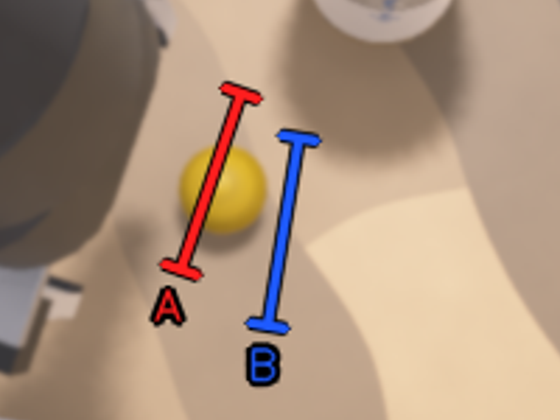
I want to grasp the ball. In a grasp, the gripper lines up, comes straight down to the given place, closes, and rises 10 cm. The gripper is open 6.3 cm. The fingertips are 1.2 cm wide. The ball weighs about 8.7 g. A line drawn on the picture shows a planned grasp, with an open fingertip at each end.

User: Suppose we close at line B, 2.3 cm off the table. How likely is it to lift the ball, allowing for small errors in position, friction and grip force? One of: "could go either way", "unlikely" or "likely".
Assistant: unlikely
